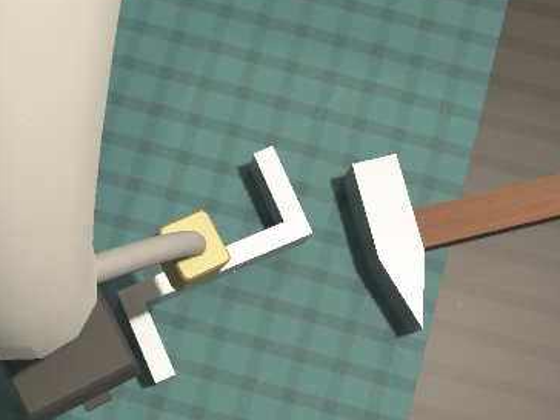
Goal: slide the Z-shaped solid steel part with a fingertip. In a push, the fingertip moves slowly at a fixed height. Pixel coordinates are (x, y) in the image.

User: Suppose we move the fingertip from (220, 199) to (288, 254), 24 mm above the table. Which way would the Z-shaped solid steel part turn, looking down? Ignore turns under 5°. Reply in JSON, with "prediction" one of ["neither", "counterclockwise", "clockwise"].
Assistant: {"prediction": "clockwise"}
